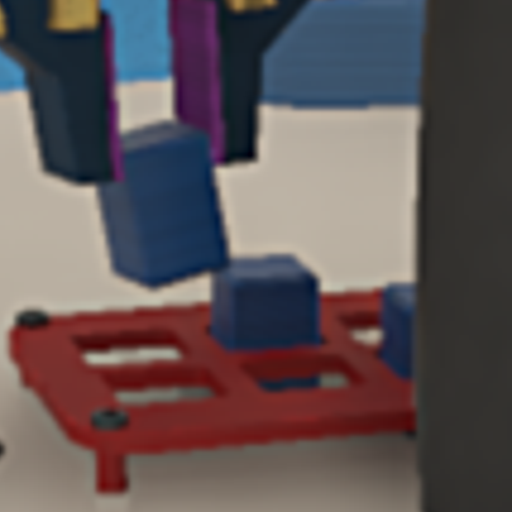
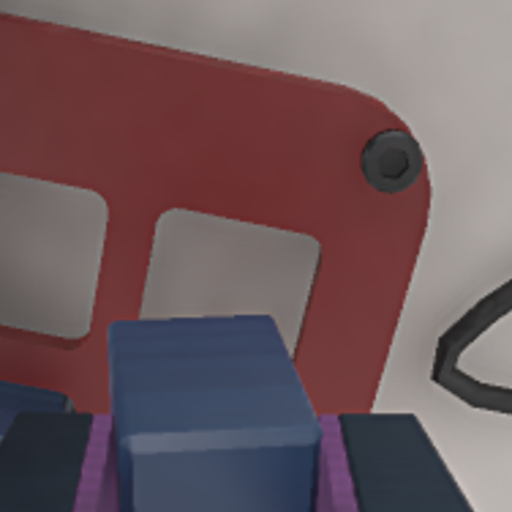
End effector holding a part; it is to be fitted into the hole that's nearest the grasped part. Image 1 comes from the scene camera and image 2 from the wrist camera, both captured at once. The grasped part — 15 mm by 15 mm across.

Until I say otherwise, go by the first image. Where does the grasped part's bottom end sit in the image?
(173, 273)
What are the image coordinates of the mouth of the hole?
(164, 384)
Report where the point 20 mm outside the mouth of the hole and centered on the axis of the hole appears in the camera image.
(161, 259)
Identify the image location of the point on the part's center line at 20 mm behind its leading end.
(148, 147)
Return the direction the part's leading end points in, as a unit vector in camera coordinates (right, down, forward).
[0.16, 0.90, 0.41]
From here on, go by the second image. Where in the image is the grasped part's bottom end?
(190, 388)
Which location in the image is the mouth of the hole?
(226, 302)
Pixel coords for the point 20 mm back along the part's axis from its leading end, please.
(218, 509)
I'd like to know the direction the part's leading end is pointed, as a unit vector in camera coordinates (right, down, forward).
[-0.10, -0.50, 0.86]
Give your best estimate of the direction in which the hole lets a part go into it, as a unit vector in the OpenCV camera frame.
[0.04, -0.44, 0.90]
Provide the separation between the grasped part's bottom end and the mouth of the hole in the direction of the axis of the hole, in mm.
17 mm
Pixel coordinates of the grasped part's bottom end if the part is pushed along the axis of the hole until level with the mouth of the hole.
(196, 326)
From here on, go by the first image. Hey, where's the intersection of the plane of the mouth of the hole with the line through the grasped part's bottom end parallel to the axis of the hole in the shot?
(175, 377)
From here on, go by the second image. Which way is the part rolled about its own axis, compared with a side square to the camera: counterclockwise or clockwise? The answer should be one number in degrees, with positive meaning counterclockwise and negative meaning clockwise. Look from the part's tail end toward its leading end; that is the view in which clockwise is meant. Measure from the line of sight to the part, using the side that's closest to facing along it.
-12
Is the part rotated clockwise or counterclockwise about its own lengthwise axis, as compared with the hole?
Counterclockwise
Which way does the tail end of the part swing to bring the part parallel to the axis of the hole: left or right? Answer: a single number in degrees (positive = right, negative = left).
-8
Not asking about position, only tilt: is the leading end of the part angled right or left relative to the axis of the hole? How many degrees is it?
Left, 8°
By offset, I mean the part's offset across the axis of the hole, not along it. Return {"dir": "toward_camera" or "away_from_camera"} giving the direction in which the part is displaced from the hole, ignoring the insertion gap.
{"dir": "away_from_camera"}
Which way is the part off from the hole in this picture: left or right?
left
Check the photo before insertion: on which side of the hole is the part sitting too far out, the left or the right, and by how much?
The left, 3 mm
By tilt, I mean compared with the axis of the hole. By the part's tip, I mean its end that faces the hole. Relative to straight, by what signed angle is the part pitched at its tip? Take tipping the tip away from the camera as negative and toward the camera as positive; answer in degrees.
+4°
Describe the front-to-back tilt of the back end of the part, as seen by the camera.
Leaning away from the camera
